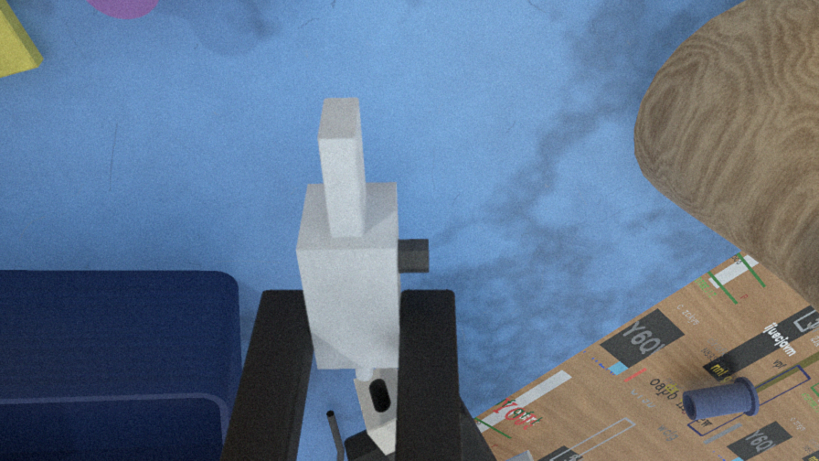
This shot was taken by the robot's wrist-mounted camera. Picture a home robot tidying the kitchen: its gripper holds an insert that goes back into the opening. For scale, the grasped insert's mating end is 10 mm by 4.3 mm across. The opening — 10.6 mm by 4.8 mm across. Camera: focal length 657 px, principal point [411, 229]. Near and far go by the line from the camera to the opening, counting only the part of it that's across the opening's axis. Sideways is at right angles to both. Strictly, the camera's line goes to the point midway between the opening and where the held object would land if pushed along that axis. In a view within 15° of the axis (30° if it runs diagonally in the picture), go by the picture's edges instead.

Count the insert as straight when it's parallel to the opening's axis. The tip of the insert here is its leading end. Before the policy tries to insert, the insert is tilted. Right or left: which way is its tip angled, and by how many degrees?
Left, 18 degrees

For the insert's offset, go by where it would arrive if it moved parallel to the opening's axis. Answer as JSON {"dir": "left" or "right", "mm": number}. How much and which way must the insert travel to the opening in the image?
{"dir": "left", "mm": 1.5}

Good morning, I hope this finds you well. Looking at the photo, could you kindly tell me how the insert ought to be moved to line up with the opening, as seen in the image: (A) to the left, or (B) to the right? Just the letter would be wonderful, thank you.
A

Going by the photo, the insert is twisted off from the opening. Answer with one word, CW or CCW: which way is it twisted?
CW

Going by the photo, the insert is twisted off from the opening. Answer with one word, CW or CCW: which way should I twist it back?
CCW
